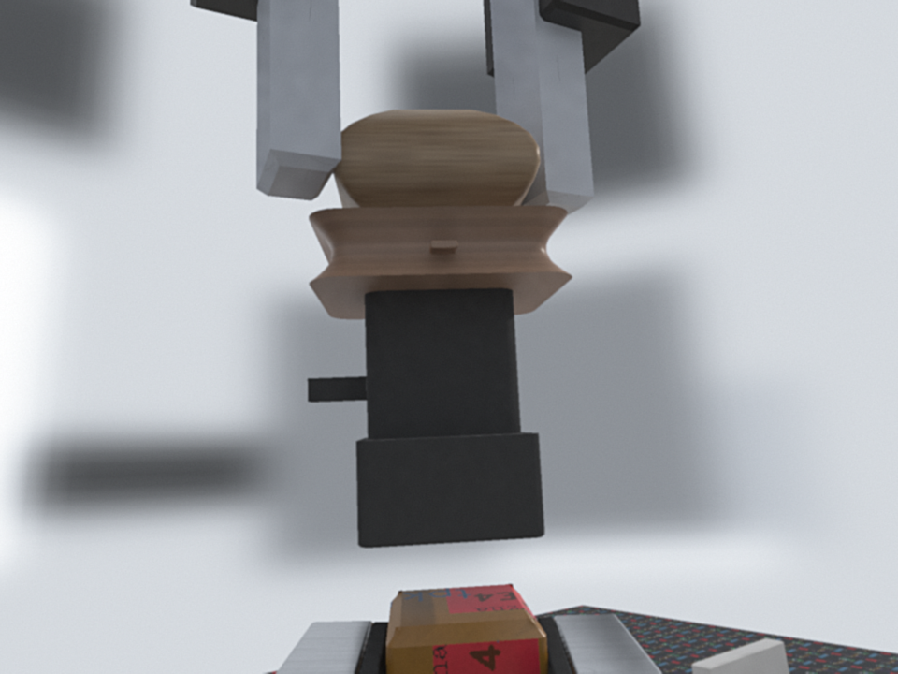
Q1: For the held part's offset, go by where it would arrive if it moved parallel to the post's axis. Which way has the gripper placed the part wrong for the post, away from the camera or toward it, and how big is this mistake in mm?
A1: Away from the camera, 6.3 mm.
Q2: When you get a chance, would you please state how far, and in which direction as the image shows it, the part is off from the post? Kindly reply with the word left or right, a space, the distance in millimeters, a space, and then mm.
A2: left 1.7 mm
